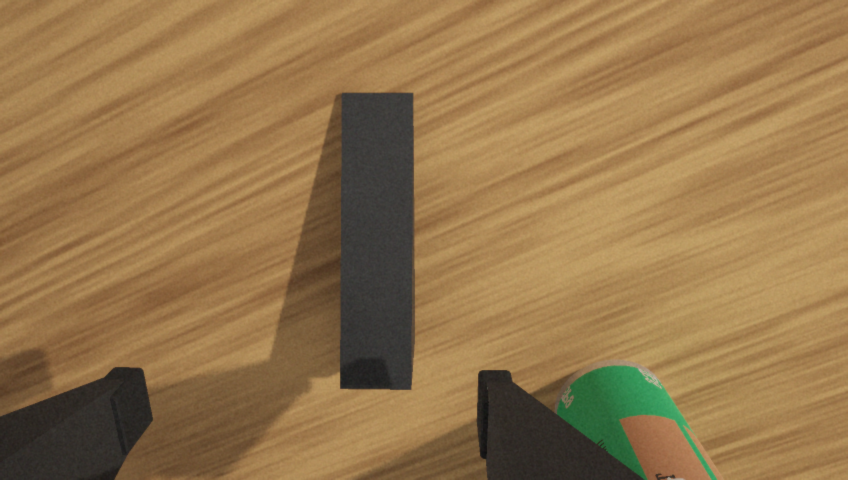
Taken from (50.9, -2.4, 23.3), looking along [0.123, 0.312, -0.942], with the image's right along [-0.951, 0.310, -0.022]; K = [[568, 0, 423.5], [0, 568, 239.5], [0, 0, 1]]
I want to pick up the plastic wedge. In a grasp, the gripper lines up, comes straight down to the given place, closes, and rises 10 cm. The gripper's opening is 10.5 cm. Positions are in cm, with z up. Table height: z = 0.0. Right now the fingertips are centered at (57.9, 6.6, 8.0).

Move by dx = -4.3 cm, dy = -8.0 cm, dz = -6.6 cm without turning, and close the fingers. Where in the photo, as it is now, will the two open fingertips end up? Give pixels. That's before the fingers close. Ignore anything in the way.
(237, 89) and (517, 88)

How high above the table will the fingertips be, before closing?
1.5 cm

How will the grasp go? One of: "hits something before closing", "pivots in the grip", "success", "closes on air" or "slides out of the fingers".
closes on air

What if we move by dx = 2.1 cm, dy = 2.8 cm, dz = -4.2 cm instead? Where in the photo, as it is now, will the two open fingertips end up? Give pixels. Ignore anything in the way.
(184, 403) and (440, 405)

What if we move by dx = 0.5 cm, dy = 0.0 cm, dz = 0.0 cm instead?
(135, 398) and (462, 401)

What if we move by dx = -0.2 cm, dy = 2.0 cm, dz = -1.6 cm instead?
(200, 411) and (495, 414)

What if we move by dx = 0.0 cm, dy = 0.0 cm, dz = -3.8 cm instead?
(195, 336) and (469, 338)
